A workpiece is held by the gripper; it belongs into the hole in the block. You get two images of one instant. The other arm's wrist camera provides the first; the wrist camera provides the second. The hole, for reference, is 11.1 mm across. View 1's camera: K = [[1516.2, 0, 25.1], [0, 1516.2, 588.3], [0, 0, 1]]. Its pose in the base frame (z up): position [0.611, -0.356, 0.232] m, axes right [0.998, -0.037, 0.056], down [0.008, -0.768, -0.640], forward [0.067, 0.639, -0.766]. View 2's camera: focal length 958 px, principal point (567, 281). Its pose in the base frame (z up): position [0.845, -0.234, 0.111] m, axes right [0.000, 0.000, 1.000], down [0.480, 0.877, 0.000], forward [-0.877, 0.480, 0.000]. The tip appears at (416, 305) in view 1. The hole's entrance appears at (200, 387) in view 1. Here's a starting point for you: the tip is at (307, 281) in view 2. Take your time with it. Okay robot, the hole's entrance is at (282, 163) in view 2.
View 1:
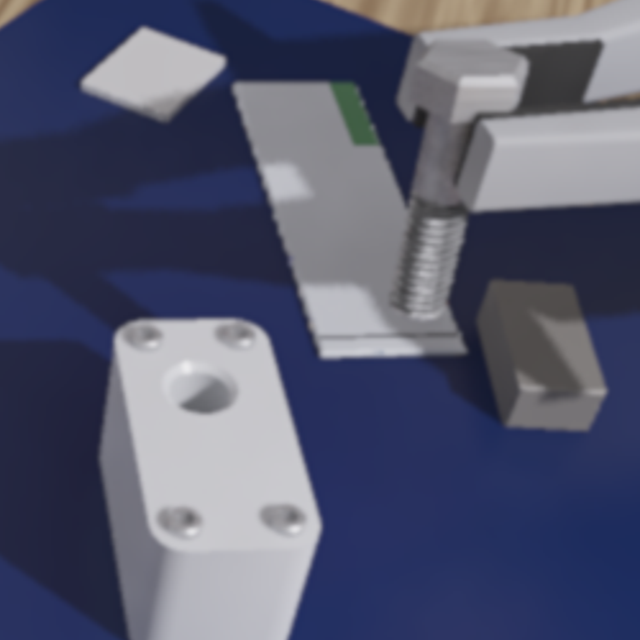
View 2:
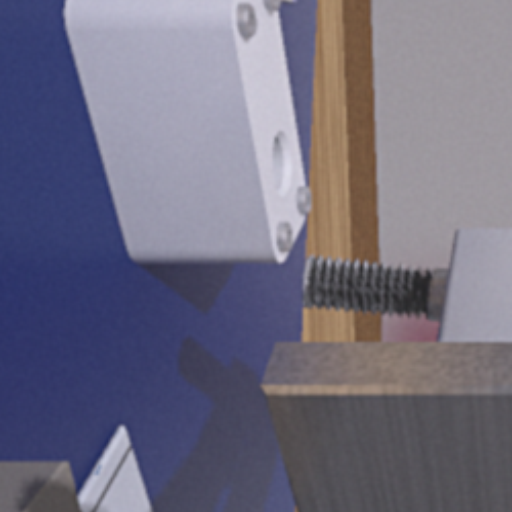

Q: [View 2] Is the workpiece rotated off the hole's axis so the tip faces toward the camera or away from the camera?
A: Toward
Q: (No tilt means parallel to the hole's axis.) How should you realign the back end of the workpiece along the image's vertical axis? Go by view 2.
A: Tilt it up
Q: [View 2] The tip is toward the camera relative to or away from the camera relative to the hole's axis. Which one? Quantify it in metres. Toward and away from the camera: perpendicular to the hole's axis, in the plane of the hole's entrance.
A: 0.0303 m toward
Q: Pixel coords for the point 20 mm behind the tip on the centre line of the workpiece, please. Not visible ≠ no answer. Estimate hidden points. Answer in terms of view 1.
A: (440, 201)
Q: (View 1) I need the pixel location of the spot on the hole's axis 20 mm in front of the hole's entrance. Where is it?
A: (217, 298)
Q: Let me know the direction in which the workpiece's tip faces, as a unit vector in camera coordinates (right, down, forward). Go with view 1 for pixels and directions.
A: [-0.03, 0.74, 0.68]
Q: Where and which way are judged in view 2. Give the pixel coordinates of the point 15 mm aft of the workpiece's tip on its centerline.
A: (391, 290)
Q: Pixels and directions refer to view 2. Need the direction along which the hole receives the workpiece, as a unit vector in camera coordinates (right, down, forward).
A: [-1.00, 0.00, 0.00]
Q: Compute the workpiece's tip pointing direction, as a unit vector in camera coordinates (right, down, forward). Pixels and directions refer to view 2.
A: [-0.99, -0.11, -0.09]
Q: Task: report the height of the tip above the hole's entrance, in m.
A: 0.0130
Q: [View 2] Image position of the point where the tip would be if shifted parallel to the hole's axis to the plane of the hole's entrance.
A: (234, 281)
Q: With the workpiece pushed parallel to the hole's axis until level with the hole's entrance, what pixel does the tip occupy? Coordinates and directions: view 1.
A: (397, 361)
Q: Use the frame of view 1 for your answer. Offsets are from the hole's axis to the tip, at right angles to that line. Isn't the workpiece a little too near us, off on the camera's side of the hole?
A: No
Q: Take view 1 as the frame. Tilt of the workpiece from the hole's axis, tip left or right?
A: Right
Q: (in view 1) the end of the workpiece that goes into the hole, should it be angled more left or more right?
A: left
